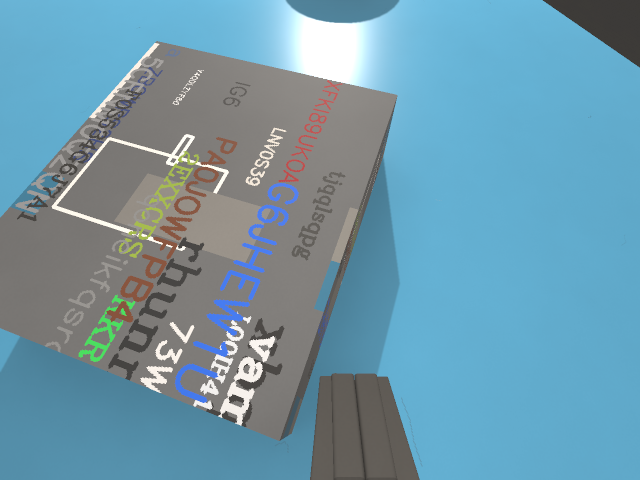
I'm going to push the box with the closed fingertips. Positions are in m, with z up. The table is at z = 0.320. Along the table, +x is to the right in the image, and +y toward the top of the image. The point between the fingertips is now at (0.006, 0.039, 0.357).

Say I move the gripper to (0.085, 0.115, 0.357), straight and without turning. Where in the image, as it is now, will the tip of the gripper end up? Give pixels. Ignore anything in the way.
(528, 203)

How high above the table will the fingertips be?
0.037 m

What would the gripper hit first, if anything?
Nothing

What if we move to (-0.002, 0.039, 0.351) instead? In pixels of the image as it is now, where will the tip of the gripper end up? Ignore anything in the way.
(326, 402)

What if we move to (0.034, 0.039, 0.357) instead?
(438, 402)

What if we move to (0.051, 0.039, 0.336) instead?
(466, 403)

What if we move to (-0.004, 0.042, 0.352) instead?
(319, 391)
